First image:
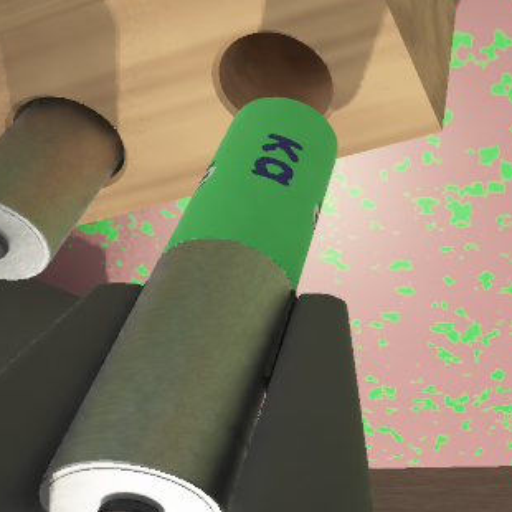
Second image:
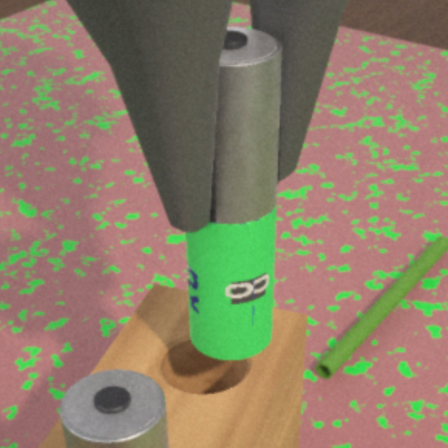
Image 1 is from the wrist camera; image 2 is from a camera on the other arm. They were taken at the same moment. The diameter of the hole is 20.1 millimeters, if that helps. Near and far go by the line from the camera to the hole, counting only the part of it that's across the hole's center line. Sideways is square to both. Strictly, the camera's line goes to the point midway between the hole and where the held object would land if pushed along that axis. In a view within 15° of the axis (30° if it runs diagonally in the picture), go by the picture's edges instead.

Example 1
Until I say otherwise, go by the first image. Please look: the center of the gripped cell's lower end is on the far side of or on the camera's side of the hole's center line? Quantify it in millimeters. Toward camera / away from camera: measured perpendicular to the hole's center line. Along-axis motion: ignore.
far side, 3.6 mm
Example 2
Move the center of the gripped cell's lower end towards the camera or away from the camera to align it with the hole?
towards
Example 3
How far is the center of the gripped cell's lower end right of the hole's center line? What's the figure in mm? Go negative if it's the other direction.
5.3
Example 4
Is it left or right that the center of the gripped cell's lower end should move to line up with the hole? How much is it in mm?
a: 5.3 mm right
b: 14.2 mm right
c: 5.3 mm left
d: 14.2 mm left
c
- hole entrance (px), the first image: [275, 85]
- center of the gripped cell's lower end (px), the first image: [285, 140]
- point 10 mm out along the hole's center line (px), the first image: [260, 117]
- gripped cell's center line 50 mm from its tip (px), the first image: [184, 387]
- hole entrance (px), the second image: [204, 362]
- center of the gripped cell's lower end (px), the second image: [231, 334]
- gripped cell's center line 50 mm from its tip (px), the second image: [230, 124]
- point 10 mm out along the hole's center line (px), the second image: [203, 328]
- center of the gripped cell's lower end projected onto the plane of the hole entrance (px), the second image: [231, 364]
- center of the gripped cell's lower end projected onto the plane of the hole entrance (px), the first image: [296, 112]
